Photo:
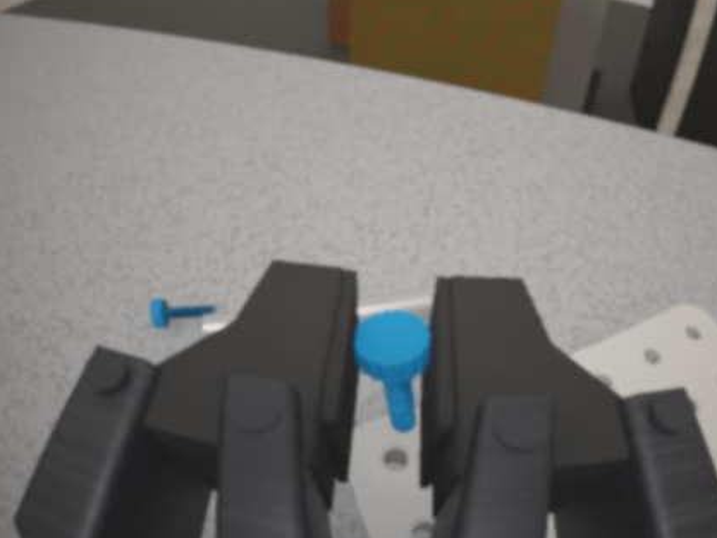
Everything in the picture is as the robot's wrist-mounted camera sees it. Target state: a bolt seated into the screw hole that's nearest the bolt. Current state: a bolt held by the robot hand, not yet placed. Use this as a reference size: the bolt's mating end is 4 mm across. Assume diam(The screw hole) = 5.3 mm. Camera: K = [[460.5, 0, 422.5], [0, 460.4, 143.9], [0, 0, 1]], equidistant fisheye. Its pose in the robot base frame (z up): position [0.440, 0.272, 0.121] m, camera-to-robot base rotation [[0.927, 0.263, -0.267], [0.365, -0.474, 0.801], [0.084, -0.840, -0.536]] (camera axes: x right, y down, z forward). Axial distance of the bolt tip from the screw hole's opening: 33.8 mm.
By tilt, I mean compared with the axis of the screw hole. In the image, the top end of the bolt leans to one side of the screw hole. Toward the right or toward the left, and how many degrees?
Toward the left, 8°
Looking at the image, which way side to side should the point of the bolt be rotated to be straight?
Left
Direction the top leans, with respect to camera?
Away from the camera.
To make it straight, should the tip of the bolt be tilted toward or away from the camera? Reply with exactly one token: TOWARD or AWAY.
AWAY
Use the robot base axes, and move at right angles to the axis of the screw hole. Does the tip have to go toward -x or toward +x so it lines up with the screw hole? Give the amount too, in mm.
-x, 2.0 mm
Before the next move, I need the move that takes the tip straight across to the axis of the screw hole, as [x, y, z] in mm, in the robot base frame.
[-2.0, 4.9, 0.0]
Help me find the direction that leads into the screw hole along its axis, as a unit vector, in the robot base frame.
[0.00, 0.00, -1.00]
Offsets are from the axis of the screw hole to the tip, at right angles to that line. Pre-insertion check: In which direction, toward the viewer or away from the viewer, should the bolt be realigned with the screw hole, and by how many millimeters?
Away from the viewer, 5.3 mm
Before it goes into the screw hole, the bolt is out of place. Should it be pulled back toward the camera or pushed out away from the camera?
Pushed out
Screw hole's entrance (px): [395, 458]
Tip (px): [403, 422]
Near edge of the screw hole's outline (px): [394, 468]
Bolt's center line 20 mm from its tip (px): [391, 337]
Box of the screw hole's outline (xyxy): [383, 447, 408, 468]
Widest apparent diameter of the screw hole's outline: 25 px
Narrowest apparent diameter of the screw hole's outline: 21 px
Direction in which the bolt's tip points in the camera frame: [0.05, 0.92, 0.40]
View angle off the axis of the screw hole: 18°
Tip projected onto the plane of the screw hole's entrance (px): [395, 480]
